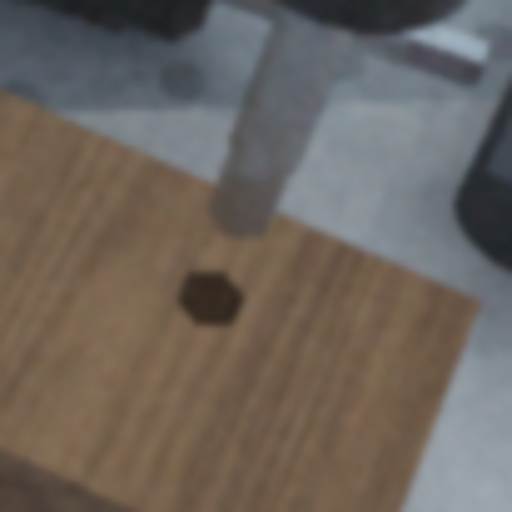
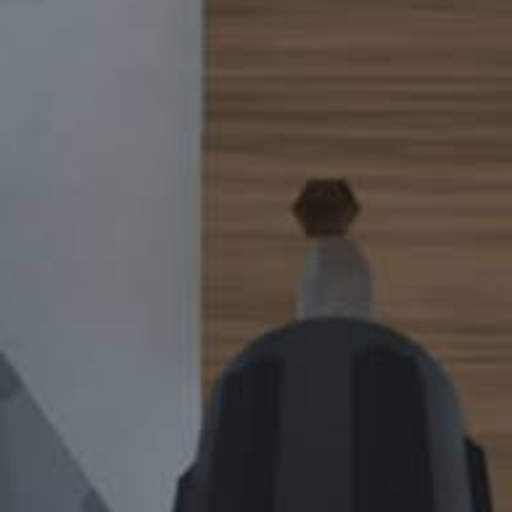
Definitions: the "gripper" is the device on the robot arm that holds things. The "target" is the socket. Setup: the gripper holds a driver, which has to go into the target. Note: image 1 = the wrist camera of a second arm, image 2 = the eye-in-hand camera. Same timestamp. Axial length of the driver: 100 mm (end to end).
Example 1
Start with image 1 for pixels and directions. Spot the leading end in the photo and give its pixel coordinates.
(239, 215)

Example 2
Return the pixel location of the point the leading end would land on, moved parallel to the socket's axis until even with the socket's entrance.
(210, 298)

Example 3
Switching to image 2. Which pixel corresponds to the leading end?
(336, 266)

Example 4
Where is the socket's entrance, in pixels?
(326, 208)

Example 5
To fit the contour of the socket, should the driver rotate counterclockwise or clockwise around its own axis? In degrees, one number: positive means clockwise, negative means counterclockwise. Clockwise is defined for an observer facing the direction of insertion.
0

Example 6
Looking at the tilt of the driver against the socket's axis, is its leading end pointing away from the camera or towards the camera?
Away

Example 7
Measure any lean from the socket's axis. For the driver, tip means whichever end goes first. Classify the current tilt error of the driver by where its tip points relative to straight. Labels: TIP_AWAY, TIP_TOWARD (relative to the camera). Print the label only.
TIP_AWAY

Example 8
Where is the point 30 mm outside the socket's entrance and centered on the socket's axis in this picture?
(345, 327)

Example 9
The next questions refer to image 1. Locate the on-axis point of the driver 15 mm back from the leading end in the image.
(278, 116)

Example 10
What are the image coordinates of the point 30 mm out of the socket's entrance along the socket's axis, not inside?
(268, 127)

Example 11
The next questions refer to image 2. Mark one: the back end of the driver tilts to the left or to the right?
left

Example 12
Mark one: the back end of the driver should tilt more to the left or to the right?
right

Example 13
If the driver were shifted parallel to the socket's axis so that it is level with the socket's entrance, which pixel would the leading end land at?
(326, 208)

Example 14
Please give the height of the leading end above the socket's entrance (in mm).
15.8

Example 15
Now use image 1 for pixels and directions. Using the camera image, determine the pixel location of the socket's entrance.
(210, 298)

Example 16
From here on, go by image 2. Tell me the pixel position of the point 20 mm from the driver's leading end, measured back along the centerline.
(334, 349)
